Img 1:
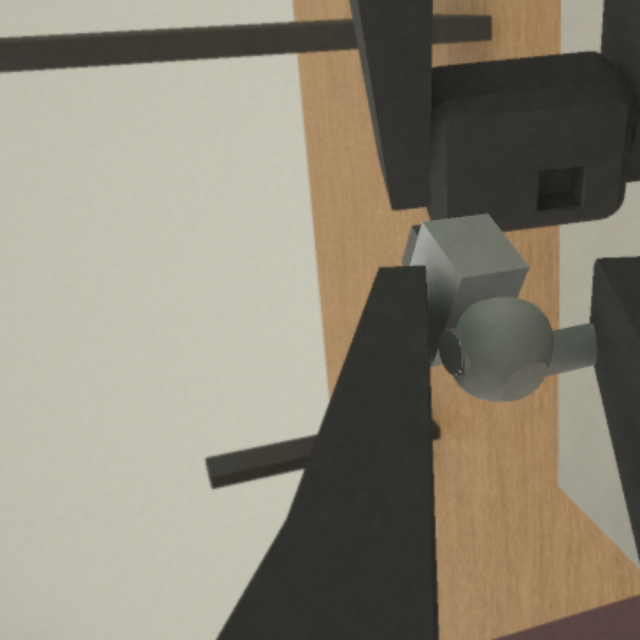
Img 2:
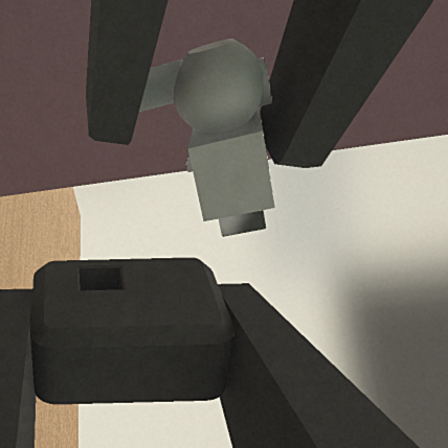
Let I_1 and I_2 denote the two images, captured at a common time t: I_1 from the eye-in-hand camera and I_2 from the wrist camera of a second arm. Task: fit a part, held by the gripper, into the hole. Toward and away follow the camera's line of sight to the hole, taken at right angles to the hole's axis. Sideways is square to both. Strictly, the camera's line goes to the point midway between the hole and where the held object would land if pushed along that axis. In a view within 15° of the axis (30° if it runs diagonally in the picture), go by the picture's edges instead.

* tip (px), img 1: (426, 240)
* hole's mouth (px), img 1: (561, 189)
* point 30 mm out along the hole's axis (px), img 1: (620, 290)
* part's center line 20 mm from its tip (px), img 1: (484, 325)
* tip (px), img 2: (243, 225)
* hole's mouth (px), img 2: (100, 277)
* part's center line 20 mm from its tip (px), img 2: (223, 117)
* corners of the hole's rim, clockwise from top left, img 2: (78, 266), (119, 265), (123, 288), (80, 289)
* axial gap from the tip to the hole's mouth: 10.6 mm
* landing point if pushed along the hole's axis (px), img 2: (235, 274)
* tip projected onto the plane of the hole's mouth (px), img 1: (415, 207)

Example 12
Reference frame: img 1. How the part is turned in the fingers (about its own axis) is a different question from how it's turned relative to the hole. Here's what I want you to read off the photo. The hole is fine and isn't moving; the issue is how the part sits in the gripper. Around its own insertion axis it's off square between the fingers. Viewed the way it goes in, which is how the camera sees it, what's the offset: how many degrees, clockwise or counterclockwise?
16.6 degrees clockwise

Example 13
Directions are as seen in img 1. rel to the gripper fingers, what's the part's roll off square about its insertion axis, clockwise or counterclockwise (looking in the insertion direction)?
clockwise

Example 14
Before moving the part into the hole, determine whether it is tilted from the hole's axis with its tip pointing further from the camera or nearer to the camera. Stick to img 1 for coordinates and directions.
nearer

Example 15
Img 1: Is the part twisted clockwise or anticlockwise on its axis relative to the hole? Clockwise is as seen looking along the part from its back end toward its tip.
clockwise

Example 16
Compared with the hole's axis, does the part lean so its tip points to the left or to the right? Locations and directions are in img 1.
left

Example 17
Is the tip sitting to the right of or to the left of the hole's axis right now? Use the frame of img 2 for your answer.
right

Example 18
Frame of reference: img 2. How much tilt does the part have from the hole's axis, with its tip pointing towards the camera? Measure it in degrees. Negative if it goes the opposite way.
7.2
